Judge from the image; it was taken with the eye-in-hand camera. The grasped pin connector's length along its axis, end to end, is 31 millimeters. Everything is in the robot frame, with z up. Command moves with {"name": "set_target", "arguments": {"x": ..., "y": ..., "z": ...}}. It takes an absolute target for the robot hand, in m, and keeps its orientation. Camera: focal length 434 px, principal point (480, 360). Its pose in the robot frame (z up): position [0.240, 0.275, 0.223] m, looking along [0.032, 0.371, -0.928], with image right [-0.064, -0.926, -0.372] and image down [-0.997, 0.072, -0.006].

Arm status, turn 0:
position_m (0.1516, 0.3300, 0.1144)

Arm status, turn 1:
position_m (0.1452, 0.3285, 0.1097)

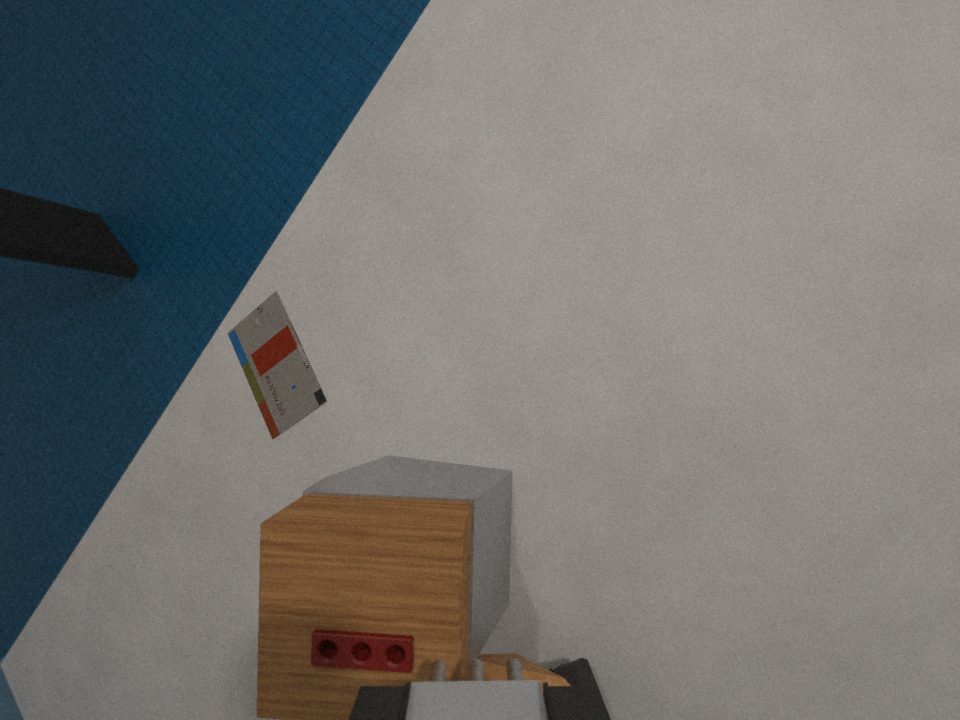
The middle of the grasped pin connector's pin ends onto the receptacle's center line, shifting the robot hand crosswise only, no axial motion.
{"name": "set_target", "arguments": {"x": 0.1441, "y": 0.3673, "z": 0.1221}}

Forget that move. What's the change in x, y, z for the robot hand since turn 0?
(-0.0064, -0.0015, -0.0047)
